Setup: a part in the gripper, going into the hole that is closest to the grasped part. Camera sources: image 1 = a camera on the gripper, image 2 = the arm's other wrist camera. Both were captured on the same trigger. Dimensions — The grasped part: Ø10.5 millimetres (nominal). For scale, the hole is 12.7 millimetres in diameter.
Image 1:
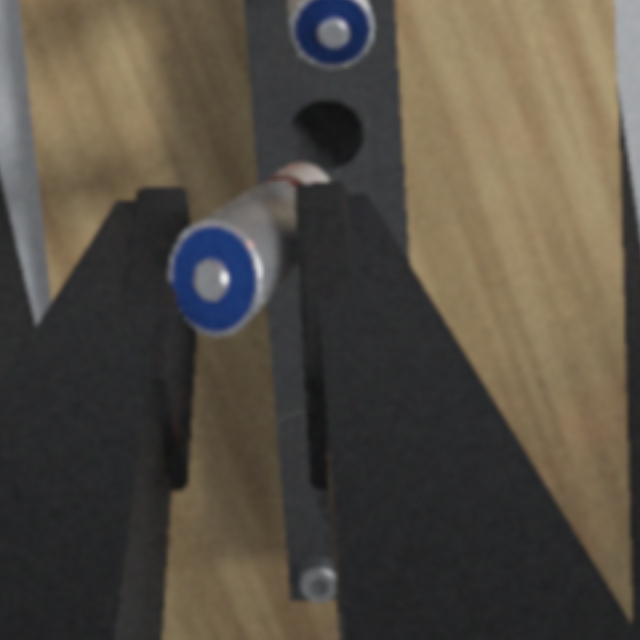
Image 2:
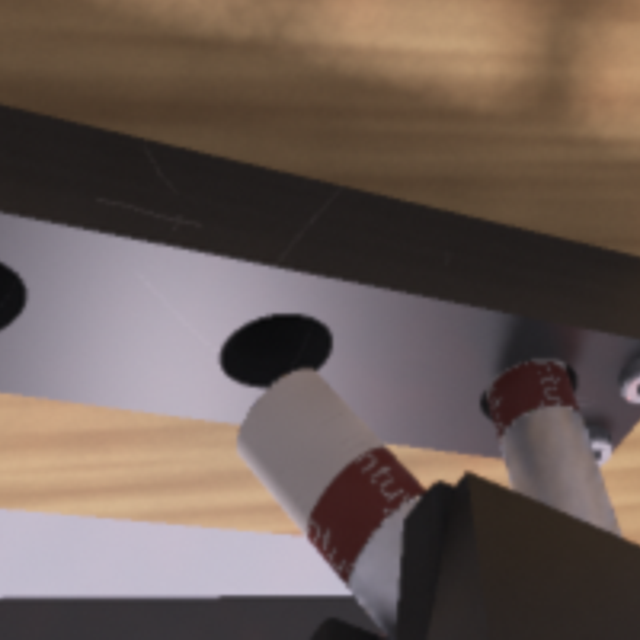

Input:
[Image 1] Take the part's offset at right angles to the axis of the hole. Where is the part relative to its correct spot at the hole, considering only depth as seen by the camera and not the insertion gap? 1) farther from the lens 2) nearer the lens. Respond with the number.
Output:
1
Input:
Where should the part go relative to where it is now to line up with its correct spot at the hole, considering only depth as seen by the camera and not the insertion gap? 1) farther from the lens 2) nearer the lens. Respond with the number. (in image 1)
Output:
2
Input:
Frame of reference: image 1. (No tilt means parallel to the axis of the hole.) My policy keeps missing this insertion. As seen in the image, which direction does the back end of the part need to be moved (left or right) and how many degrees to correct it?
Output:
Right, 13 degrees
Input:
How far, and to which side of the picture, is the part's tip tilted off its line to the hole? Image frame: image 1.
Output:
13° to the right
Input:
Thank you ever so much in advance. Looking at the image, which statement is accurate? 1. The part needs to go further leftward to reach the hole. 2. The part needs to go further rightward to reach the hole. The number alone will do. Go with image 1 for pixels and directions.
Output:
2
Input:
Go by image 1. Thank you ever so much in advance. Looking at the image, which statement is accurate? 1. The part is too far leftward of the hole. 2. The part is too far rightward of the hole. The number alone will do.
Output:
1
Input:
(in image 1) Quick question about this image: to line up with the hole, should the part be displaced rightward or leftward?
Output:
It should be displaced rightward.
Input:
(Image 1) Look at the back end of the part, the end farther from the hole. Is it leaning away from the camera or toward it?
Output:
Toward it
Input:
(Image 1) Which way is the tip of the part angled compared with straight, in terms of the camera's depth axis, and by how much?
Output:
Away from the camera, 29°
